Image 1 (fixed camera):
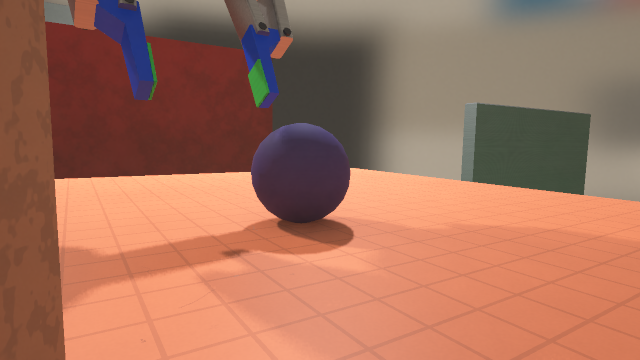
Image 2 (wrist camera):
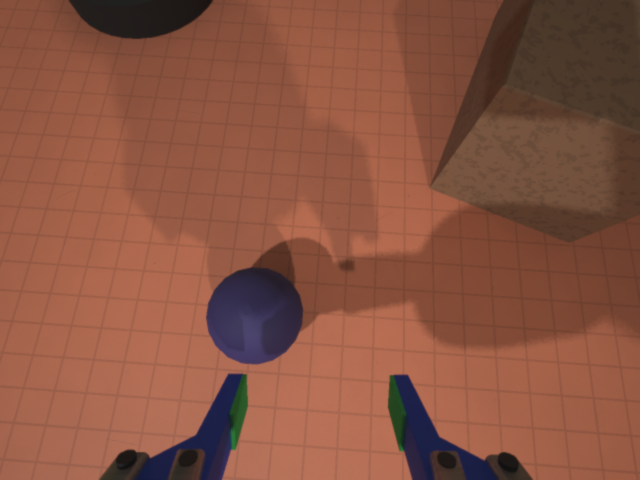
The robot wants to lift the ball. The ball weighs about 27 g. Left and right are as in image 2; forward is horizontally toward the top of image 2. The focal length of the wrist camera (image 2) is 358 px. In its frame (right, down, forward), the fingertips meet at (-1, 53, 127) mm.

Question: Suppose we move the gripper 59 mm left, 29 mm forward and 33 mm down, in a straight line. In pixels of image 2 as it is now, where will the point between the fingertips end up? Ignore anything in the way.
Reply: (191, 315)

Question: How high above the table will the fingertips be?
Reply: 23 mm

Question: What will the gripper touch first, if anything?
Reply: The ball

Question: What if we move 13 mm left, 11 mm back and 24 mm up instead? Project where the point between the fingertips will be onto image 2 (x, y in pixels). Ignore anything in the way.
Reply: (272, 442)

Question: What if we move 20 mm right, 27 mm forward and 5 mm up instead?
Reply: (372, 310)

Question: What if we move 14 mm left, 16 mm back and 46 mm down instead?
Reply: (288, 415)
